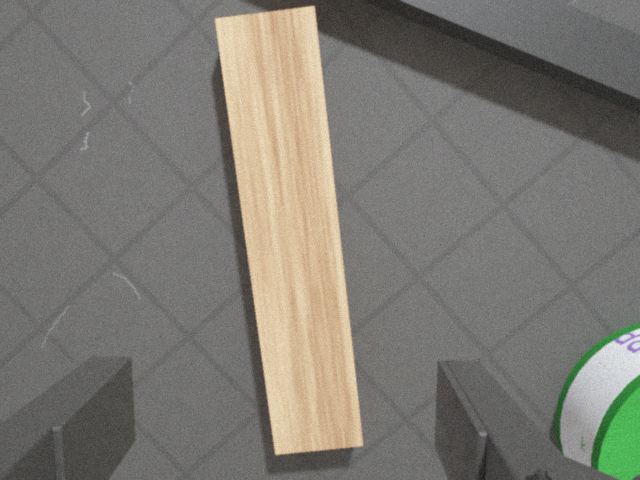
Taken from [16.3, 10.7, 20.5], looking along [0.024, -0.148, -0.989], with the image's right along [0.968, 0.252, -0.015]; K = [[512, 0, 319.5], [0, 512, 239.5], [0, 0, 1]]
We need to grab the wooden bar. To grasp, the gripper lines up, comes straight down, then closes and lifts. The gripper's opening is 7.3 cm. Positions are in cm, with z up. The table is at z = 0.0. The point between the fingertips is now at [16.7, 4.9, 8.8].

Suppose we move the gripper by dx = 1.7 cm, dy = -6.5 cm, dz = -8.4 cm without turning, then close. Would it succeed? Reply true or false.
false

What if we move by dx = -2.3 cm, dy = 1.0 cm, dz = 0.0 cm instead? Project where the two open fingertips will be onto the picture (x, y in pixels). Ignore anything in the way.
[49, 337] and [355, 340]
